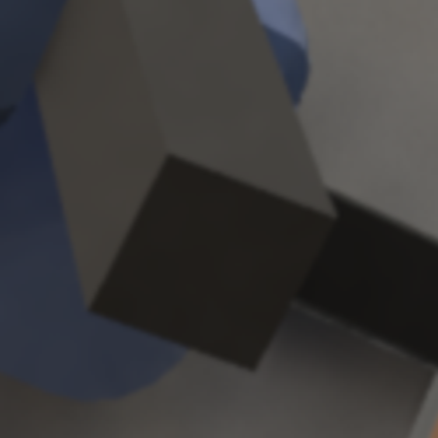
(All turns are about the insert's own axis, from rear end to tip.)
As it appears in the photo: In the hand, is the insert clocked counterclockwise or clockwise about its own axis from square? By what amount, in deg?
4.0 degrees counterclockwise
